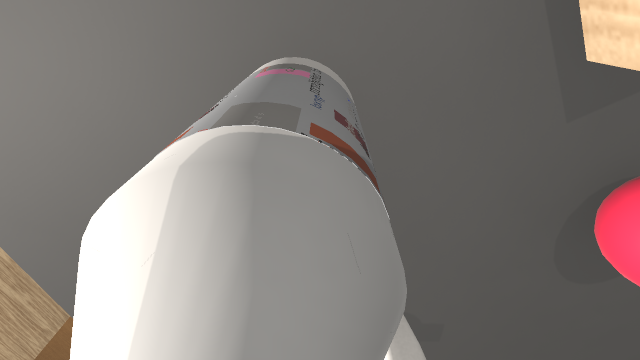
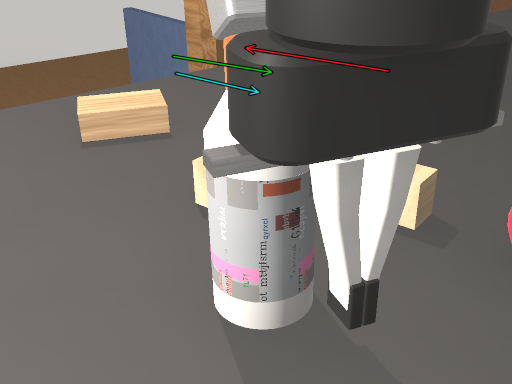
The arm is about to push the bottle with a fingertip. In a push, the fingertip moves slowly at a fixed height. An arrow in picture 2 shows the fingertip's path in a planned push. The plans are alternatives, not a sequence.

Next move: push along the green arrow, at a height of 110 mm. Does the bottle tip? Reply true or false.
true

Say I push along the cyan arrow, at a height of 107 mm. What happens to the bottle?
It starts to tip over.
